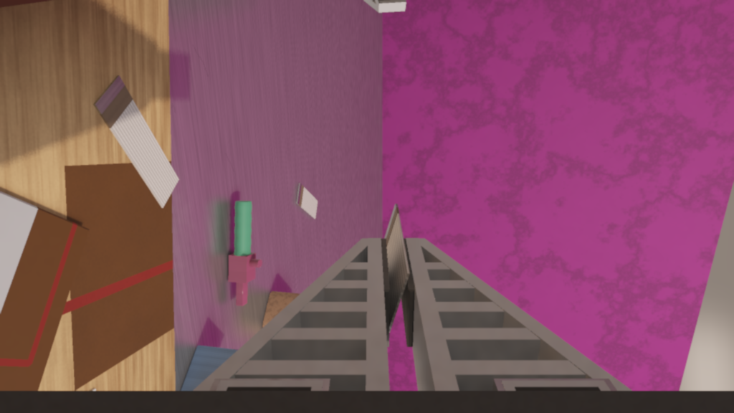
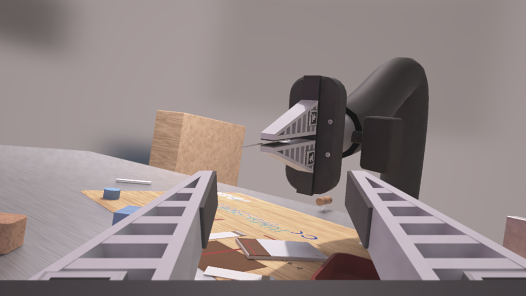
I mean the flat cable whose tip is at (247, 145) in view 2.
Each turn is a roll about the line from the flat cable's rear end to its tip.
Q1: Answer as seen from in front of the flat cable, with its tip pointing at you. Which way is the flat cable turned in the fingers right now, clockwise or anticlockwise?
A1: anticlockwise
